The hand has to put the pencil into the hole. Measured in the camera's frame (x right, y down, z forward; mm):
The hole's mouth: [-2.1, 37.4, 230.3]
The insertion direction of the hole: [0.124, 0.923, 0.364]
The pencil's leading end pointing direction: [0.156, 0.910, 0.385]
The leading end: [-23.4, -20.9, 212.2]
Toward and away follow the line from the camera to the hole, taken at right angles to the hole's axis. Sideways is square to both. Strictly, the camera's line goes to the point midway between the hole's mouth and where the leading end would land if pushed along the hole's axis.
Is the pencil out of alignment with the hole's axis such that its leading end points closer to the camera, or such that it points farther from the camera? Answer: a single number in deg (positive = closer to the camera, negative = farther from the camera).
-1

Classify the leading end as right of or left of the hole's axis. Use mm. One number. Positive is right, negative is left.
-13

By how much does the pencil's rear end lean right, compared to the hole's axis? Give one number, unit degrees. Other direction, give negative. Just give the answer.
-2

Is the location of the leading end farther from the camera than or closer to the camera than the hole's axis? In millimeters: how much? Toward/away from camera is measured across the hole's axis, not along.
6 mm farther
